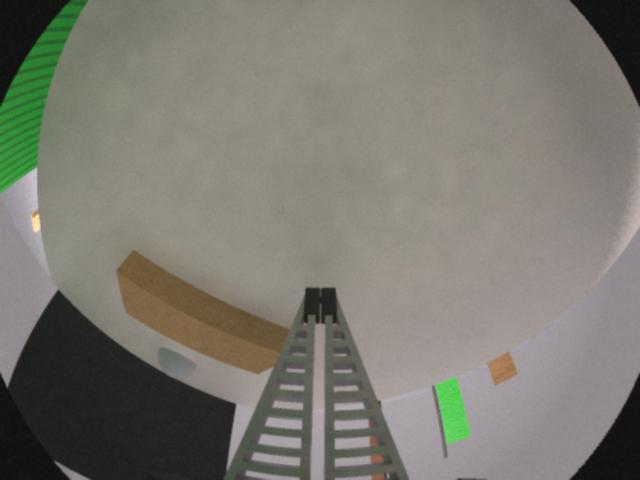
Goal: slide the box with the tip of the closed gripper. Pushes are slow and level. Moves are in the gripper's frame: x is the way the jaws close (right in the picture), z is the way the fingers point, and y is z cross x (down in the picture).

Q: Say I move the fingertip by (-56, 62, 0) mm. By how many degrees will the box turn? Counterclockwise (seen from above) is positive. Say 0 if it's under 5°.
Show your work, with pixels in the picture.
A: The push goes from (320, 292) to (247, 339).
In the picture, it goes mostly left.
The center of mass is at (199, 325).
The push's line passes below the center of mass.
Pushing left, below the center of mass, turns it clockwise.
Answer: -16
